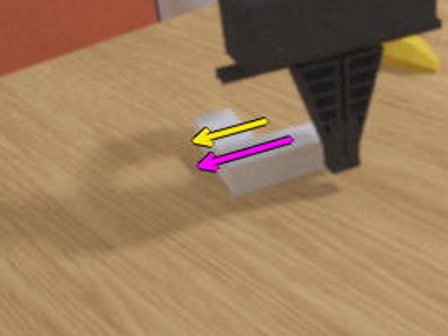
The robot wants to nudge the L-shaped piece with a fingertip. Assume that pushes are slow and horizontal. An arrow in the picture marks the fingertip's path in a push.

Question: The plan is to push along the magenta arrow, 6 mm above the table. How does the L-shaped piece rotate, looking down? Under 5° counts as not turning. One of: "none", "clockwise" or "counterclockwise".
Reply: counterclockwise
